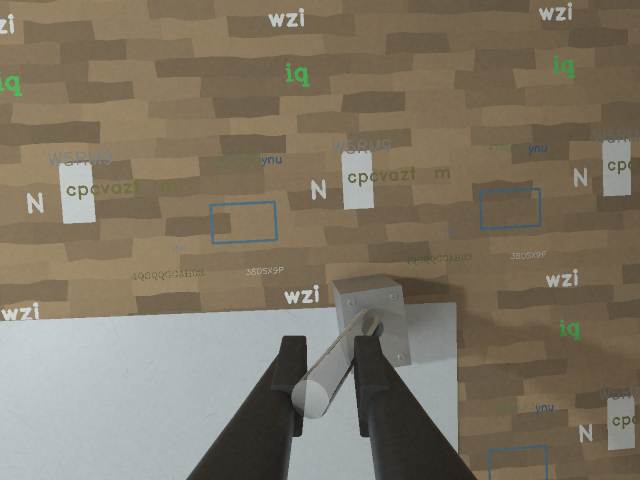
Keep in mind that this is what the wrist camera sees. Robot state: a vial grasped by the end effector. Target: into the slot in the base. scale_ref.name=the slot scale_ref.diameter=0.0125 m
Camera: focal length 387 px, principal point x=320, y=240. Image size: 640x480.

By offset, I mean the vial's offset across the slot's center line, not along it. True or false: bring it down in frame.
True
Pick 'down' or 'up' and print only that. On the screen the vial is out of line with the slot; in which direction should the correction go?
down
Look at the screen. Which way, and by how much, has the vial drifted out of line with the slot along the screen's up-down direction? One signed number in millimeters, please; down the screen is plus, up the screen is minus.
-7 mm
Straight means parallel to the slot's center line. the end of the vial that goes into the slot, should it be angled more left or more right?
left
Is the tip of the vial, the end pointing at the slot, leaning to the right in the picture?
Yes
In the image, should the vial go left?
No
